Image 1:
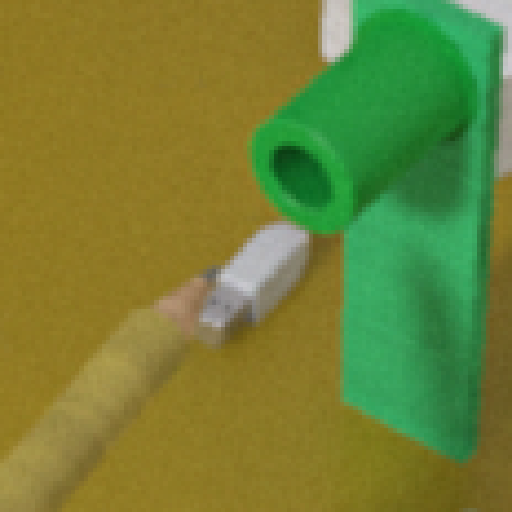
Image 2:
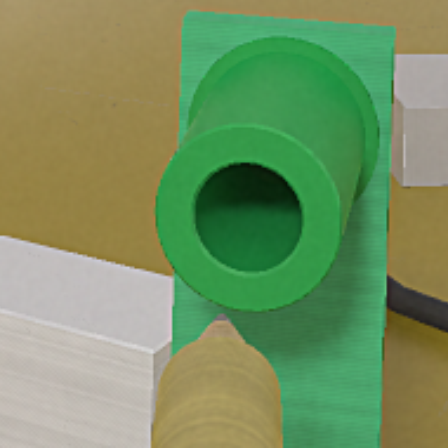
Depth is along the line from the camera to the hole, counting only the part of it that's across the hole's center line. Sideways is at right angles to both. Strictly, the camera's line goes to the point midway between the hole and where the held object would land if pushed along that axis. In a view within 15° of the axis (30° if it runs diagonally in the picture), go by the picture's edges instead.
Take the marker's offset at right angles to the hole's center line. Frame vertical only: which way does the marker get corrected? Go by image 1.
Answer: Toward the top
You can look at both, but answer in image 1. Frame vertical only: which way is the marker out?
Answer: Toward the bottom
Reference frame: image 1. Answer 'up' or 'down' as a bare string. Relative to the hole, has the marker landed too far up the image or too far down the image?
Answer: down
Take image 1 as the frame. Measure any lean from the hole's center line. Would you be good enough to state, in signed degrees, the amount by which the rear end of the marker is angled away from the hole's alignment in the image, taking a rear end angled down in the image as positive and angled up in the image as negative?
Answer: +6°
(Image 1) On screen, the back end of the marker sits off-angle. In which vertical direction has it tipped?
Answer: Down
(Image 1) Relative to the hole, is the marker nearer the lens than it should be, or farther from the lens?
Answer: Farther
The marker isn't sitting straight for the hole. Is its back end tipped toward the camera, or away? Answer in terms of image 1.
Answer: Toward
